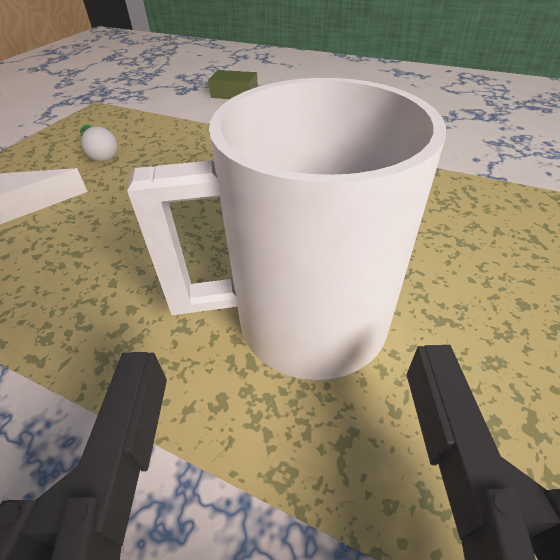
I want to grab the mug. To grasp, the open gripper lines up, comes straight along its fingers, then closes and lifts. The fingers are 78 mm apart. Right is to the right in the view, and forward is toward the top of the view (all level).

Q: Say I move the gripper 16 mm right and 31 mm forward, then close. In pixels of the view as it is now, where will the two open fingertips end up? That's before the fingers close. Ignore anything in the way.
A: [223, 291] and [436, 286]

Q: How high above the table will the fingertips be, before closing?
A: 42 mm

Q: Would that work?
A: No
